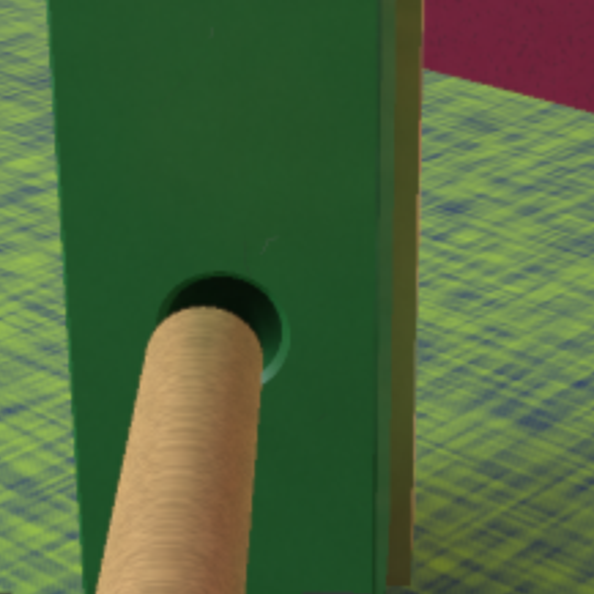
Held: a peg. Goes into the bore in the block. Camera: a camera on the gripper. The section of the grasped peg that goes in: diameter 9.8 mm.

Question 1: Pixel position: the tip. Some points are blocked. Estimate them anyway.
(205, 356)
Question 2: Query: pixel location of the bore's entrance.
(222, 333)
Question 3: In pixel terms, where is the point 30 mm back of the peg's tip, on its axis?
(179, 537)
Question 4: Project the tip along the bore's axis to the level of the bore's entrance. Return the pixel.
(226, 282)
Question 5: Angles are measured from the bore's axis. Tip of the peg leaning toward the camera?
No
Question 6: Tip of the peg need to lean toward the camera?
Yes
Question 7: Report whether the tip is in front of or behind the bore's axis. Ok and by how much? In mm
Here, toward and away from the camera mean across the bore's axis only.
In front, 5 mm
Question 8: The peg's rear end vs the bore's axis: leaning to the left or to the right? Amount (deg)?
Right, 3°
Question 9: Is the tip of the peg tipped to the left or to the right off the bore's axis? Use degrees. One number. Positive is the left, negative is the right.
3
